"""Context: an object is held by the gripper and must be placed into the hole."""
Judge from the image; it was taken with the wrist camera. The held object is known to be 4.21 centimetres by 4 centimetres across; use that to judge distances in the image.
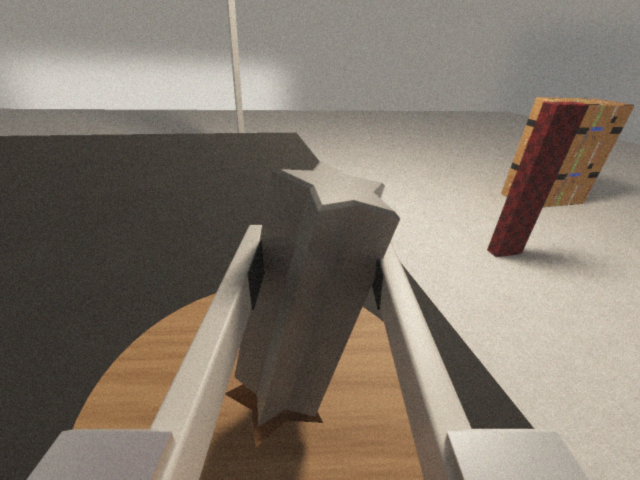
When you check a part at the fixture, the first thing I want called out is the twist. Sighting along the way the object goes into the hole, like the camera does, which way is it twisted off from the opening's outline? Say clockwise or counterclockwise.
clockwise
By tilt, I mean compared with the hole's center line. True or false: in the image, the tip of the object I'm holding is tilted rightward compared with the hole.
False
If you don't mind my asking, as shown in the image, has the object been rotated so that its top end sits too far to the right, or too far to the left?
Its top end sits 11° too far to the right.
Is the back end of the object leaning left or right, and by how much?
Right, 11°
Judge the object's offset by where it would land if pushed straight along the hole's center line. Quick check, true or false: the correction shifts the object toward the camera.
False
